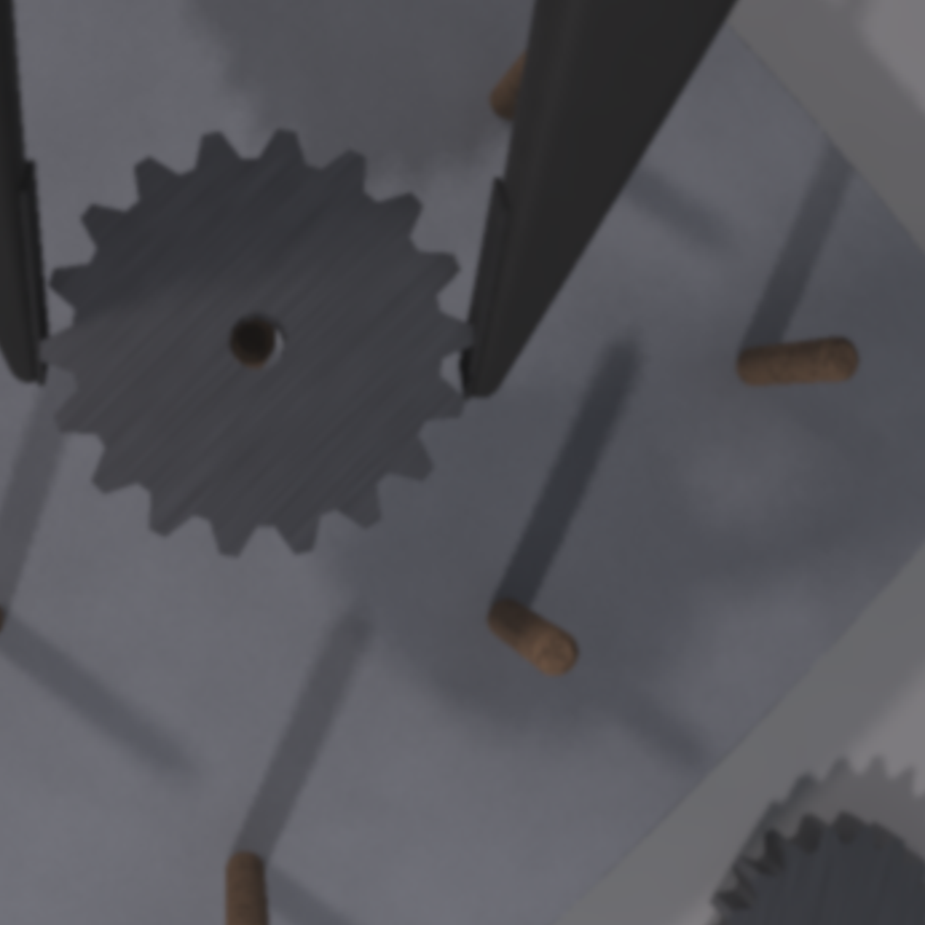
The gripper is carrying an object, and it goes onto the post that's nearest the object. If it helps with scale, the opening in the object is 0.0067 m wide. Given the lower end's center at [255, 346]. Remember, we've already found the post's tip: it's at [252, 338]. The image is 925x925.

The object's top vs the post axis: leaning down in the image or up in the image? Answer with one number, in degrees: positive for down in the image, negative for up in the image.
0
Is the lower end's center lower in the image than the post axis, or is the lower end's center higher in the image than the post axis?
Lower
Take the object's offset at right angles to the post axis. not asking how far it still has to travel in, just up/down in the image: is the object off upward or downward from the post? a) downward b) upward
a
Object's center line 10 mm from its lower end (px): [257, 340]
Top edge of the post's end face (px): [252, 323]
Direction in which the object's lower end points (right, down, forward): [-0.01, -0.13, 0.99]
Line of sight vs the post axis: 4°
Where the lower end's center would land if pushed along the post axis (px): [254, 349]
